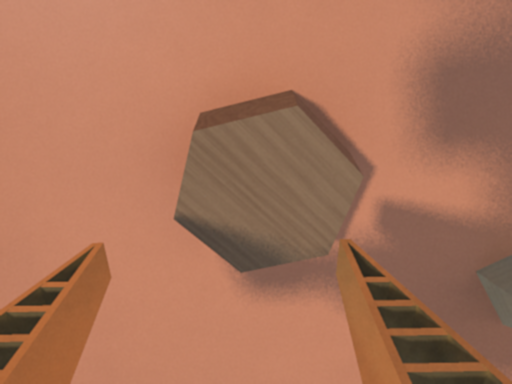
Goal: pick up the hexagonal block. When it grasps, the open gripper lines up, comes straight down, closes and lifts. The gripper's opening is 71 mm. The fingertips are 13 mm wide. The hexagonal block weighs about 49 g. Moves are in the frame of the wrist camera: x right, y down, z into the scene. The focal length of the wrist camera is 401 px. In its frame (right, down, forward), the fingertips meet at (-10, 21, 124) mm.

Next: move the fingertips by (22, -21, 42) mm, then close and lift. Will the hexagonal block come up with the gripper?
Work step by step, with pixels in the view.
Open fingertips: (198, 192) and (370, 189)
Their height above the table: 10 mm
Way in: a finger hits the hexagonal block at (196, 221).
Answer: No
